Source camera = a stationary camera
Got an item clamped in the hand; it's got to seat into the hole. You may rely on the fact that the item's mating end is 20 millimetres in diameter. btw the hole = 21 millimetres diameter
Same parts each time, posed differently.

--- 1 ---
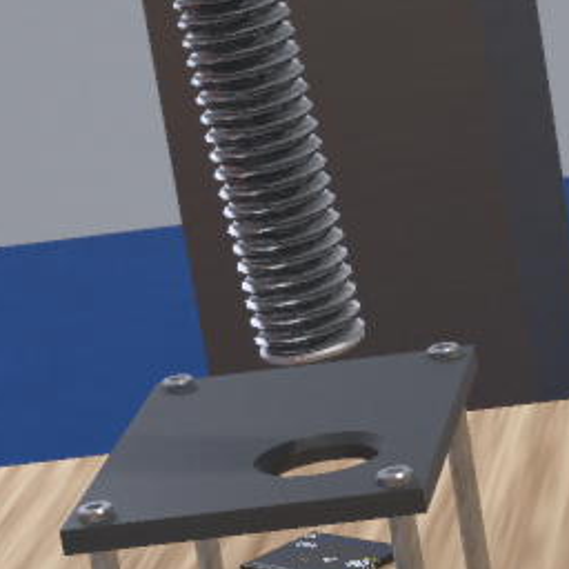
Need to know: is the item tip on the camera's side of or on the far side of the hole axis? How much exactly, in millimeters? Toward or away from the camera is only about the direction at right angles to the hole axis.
Camera's side, 3.3 mm

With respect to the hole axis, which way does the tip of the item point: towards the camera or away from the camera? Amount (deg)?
Away, 2.8°

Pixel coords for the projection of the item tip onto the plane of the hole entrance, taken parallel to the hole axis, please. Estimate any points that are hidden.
(332, 456)

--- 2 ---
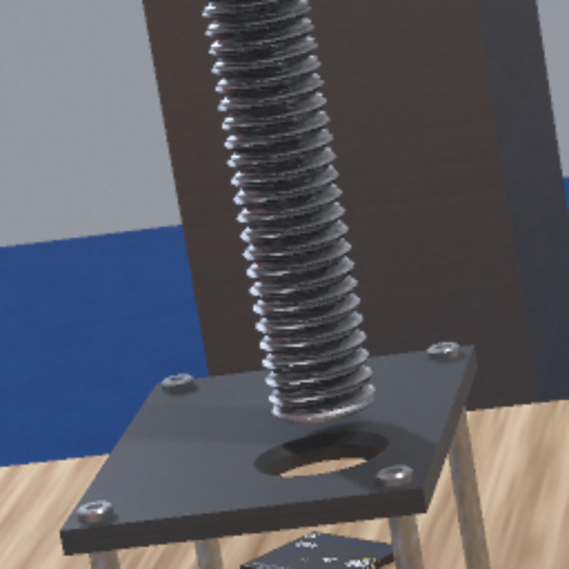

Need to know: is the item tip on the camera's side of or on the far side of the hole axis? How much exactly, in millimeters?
Far side, 15.1 mm

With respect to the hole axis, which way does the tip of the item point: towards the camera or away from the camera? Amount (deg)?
0.0°

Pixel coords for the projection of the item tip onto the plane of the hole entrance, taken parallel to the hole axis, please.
(327, 428)

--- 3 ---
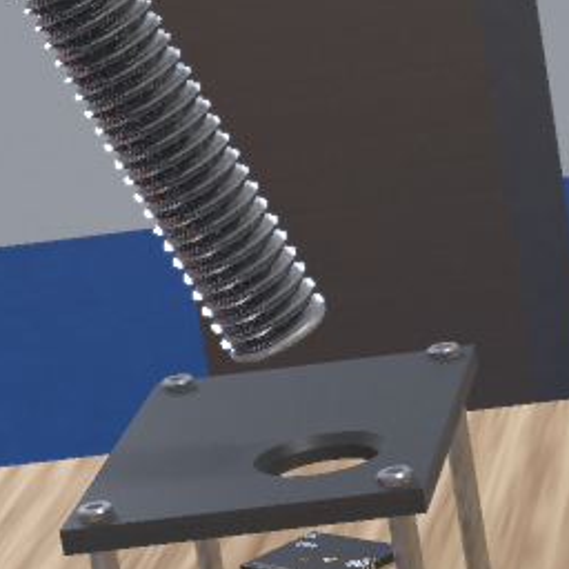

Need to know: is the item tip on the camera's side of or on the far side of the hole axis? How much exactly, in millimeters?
Camera's side, 3.1 mm

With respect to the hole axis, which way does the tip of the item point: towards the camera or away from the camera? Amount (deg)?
Away, 4.5°

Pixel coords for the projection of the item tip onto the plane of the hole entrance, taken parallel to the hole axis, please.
(302, 461)

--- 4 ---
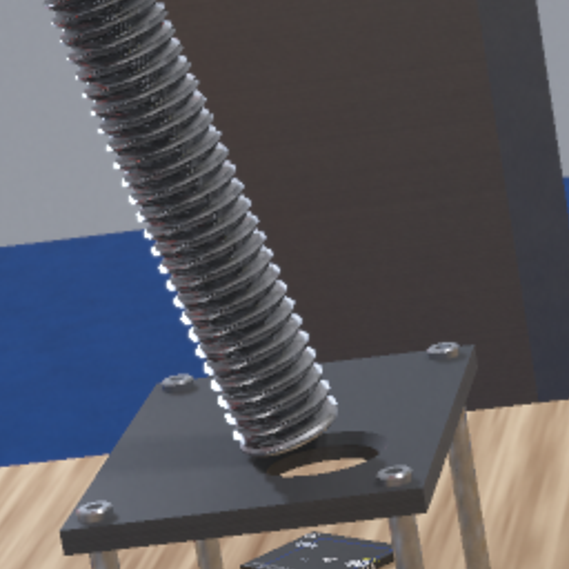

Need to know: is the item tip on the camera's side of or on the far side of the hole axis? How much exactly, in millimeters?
Far side, 7.1 mm

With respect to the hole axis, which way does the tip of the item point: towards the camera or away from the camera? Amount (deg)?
Away, 5.0°

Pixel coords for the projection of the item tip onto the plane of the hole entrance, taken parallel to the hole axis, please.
(293, 447)

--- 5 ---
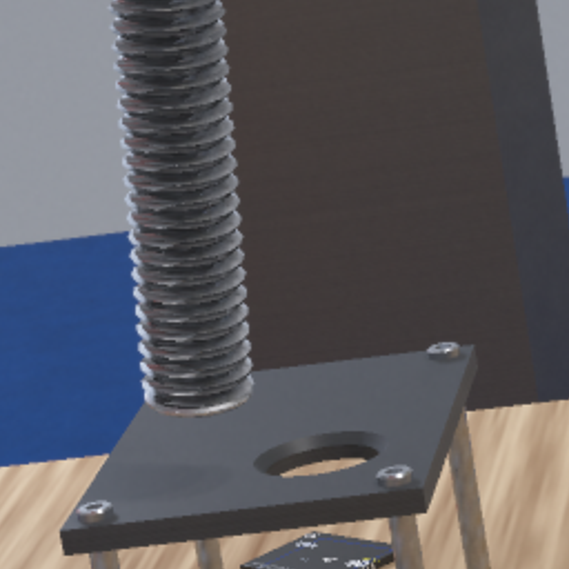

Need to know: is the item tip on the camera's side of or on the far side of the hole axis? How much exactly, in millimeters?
Camera's side, 7.2 mm

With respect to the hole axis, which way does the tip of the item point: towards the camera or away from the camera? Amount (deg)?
Away, 8.2°

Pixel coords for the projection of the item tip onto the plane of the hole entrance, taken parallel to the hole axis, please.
(214, 484)

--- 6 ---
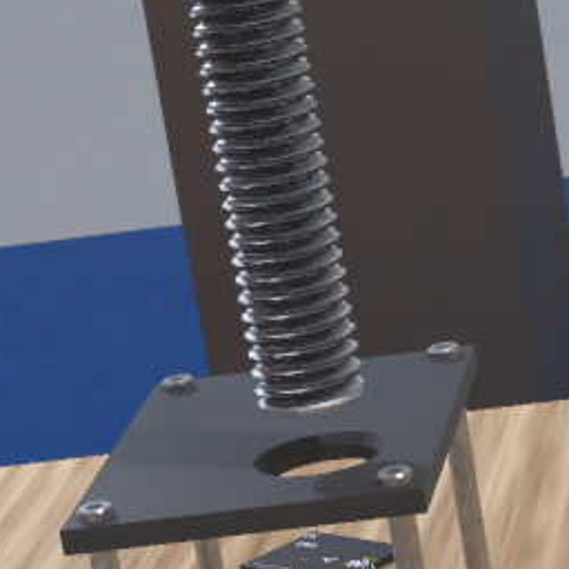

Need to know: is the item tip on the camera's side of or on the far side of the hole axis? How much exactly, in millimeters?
0.0 mm

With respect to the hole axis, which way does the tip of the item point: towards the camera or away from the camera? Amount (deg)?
0.0°

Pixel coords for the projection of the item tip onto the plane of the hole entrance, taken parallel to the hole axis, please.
(321, 453)

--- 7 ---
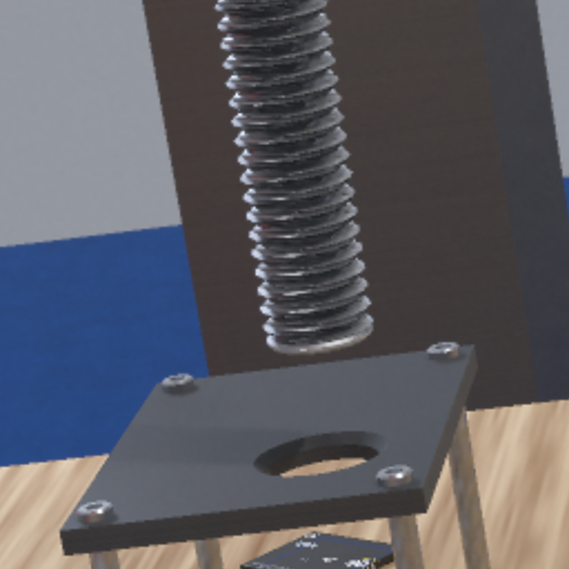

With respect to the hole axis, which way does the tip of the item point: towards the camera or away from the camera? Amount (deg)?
Away, 2.0°

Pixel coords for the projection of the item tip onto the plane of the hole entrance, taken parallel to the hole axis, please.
(339, 450)

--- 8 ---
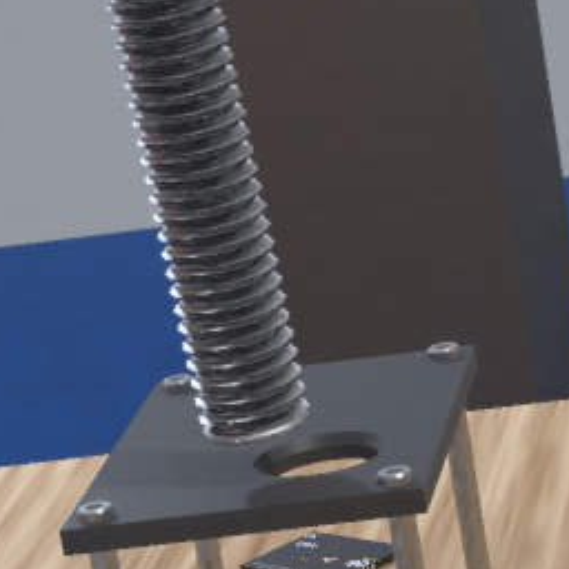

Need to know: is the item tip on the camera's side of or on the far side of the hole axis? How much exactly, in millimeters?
Camera's side, 4.0 mm

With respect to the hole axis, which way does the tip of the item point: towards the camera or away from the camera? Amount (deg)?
Away, 2.9°

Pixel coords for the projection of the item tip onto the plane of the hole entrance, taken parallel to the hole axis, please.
(264, 469)
